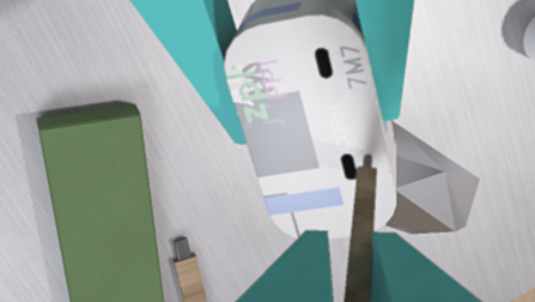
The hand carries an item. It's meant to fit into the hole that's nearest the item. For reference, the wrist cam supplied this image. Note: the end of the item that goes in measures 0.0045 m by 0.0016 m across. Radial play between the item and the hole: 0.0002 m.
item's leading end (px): [367, 165]
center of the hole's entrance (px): [349, 167]
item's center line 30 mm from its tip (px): [358, 280]
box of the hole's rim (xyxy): [341, 154, 356, 179]
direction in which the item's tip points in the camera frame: [0.10, -0.49, 0.87]
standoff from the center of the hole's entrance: 0.9 mm
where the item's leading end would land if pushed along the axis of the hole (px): [367, 162]
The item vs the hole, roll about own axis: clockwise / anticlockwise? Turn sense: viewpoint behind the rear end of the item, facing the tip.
clockwise
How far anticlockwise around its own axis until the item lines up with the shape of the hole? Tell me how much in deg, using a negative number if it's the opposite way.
16.0
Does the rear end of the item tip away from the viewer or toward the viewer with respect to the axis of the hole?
toward
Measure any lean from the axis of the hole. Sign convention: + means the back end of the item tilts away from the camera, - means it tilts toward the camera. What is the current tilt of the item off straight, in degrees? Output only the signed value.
-1.8
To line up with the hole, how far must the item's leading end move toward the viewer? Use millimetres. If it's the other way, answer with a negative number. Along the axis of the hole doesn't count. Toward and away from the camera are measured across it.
-1.1
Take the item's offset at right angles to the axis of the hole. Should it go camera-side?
No.
